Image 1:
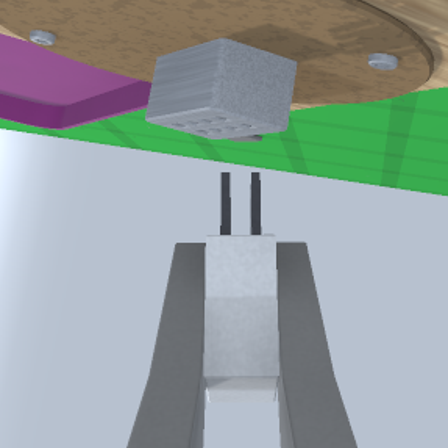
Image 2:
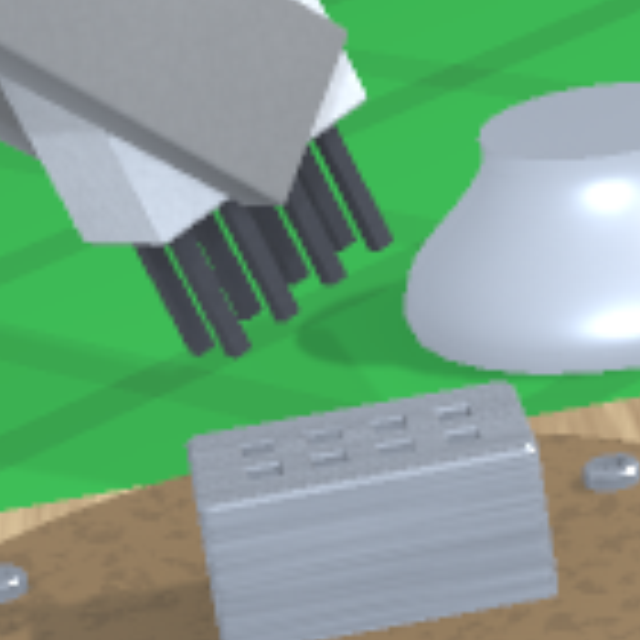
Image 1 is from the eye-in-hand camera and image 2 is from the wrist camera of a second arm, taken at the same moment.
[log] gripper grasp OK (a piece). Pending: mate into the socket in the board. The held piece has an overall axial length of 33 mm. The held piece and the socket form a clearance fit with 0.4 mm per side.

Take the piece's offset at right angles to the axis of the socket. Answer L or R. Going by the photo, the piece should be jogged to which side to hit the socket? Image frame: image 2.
R
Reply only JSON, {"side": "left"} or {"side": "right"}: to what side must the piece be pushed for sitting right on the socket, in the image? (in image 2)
{"side": "right"}
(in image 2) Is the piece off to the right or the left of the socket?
It's off to the left.
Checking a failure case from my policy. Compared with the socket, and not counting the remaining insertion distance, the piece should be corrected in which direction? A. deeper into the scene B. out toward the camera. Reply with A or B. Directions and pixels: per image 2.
B
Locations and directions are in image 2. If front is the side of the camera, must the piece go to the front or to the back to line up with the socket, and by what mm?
To the front, 6 mm.
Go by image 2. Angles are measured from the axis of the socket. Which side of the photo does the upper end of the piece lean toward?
The left.
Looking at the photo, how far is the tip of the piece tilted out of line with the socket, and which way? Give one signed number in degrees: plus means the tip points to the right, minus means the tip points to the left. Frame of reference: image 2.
17°
